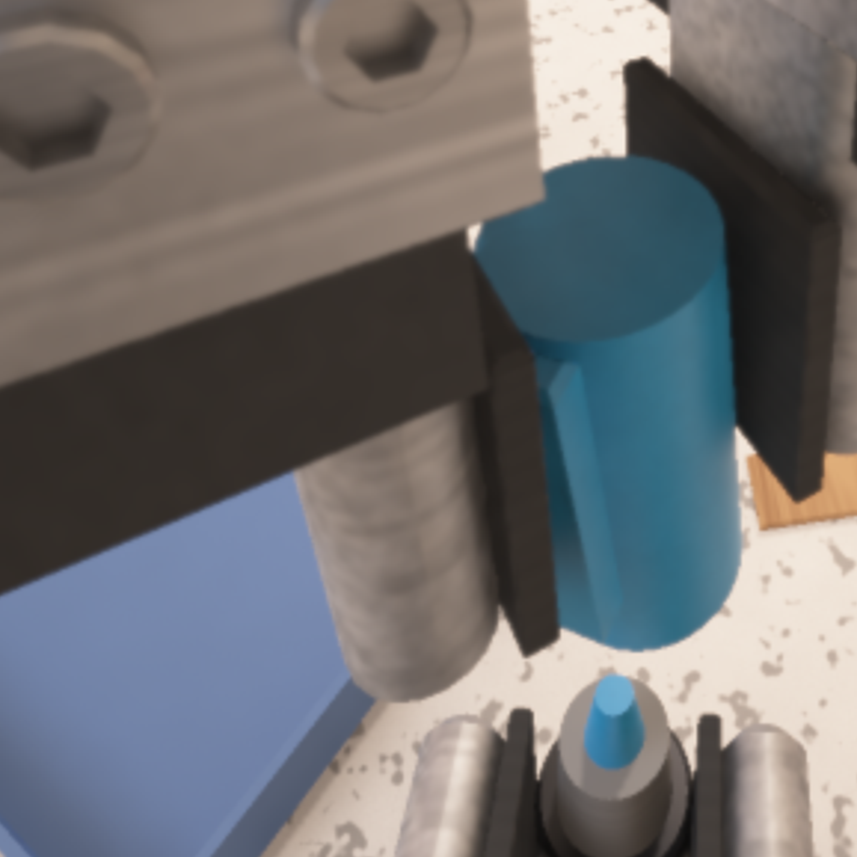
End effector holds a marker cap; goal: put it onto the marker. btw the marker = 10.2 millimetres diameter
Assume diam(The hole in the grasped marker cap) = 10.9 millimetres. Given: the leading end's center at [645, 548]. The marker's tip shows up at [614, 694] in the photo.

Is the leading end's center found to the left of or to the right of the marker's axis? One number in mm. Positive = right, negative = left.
2.2
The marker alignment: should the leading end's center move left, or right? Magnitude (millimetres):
left, 2.2 mm
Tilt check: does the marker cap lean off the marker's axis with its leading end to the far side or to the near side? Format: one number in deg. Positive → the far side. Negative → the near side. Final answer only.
3
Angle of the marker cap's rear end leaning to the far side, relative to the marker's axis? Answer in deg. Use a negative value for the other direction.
-3
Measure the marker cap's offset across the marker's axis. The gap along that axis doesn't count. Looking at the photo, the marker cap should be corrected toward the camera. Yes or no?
No
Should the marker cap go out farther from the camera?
Yes
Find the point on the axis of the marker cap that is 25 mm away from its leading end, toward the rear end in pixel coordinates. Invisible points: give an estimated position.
[605, 285]
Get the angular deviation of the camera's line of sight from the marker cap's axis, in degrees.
30 deg
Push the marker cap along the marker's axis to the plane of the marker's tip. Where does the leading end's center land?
[641, 740]
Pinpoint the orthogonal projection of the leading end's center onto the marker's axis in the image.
[613, 502]
